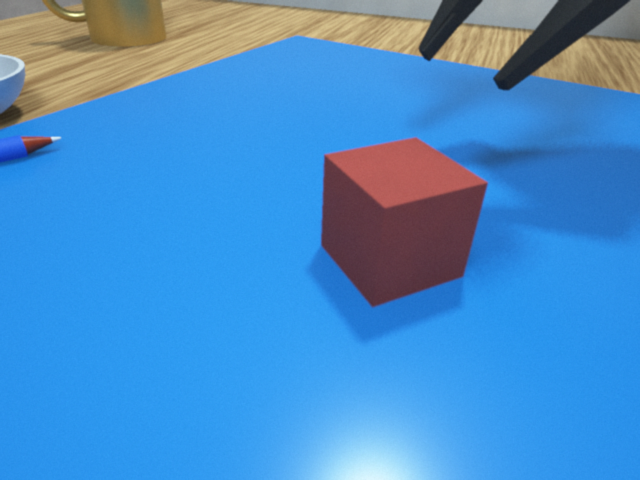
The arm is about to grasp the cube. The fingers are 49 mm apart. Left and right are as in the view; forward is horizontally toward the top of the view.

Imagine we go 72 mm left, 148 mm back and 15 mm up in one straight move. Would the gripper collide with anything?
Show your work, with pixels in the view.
Path of the gripper's tip: (458, 69) to (299, 188)
Height above the table: 54 mm to 68 mm
Nothing is in the way.
Answer: No
